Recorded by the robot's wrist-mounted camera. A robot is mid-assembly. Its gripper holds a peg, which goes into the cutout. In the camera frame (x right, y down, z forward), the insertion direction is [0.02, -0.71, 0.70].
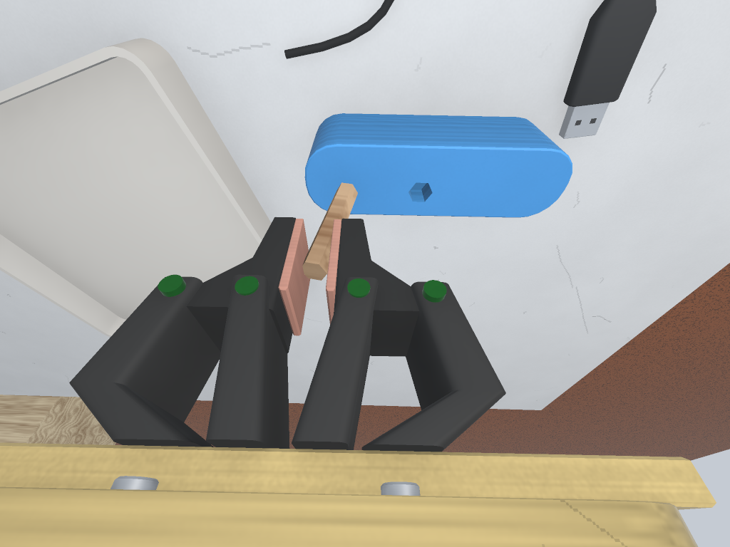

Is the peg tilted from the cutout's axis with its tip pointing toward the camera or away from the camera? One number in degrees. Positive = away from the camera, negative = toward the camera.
-2

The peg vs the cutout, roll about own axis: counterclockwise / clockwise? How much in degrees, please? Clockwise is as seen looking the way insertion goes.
0°

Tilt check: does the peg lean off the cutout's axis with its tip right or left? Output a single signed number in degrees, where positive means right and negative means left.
12

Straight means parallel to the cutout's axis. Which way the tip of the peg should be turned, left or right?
It should be turned to the left.

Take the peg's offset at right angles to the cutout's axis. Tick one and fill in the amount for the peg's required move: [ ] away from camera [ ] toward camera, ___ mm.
Away from camera, 6 mm

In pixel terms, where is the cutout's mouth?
(420, 192)

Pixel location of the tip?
(347, 191)

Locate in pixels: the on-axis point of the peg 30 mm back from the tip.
(322, 251)

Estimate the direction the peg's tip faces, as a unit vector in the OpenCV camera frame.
[0.21, -0.74, 0.64]

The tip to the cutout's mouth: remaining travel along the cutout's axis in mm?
4 mm

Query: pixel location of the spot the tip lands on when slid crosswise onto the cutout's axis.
(421, 198)

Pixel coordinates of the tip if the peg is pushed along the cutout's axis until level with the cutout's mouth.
(347, 185)
